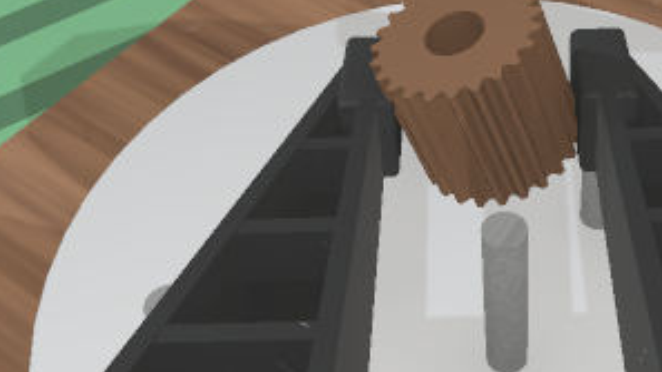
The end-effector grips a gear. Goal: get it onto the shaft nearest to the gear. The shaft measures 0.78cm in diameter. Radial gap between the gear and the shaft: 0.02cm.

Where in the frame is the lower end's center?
[502, 140]

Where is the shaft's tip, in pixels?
[504, 229]

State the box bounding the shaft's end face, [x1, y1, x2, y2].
[481, 211, 527, 248]

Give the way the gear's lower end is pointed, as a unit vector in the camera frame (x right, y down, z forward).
[0.32, 0.67, 0.67]

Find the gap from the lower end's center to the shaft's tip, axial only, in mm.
30.9

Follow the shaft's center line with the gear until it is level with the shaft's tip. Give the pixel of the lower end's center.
[505, 272]

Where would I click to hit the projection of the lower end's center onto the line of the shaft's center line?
[501, 97]

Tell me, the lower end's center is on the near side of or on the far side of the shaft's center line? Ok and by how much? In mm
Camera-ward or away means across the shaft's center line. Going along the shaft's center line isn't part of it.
8.7 mm to the near side

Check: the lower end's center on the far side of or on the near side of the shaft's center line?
near side

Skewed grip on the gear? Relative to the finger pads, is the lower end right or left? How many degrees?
16° right
